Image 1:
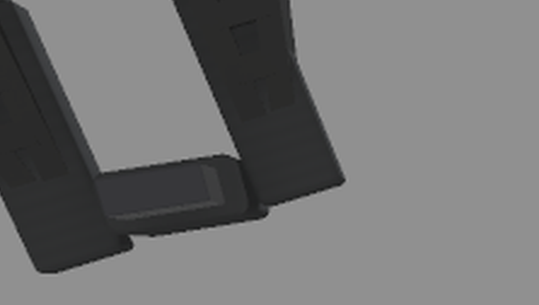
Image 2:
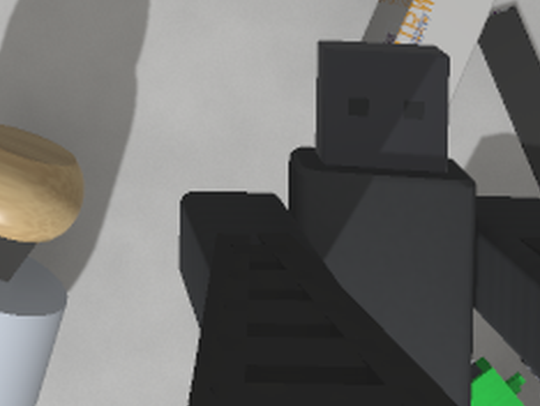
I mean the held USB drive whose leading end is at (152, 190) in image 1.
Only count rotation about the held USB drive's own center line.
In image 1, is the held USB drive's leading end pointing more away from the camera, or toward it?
Toward
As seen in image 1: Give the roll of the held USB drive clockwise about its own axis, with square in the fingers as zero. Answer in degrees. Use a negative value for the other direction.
8
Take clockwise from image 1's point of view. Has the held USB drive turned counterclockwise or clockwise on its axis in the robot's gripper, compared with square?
Clockwise
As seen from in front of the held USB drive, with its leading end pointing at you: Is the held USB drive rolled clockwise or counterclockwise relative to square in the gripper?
Clockwise
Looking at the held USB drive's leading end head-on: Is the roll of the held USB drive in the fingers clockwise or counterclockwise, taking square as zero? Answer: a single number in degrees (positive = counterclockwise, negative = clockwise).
-8
